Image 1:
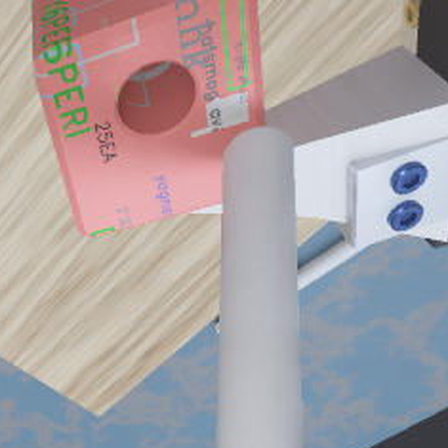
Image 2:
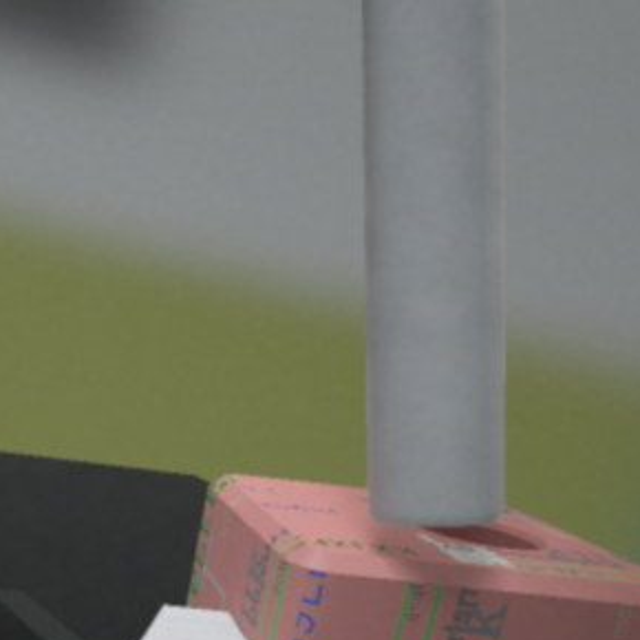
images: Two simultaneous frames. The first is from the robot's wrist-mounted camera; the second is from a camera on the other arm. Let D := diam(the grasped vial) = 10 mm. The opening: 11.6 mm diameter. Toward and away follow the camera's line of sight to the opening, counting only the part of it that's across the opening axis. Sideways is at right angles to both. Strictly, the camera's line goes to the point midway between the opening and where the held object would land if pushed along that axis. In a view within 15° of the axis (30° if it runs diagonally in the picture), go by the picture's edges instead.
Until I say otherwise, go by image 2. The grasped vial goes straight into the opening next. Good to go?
No. Swing the grasped vial's tail end 13° to the right and 4° nearer to the camera, pivoting on its leading end. Shift the grasped vial 3.2 mm to the right and 17.0 mm further from the camera. Then slide it straight in.
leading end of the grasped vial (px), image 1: x=257, y=150
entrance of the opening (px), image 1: x=156, y=101
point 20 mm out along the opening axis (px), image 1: x=172, y=173
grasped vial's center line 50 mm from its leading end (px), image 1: x=258, y=431
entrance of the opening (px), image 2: x=473, y=529
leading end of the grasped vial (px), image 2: x=434, y=520
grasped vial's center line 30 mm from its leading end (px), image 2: x=432, y=143
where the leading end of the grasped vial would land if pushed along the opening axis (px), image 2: x=424, y=559
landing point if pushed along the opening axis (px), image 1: x=253, y=138

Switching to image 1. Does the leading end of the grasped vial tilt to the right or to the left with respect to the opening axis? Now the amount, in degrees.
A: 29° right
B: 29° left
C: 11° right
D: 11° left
C

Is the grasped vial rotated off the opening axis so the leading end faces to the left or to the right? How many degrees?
right, 11°
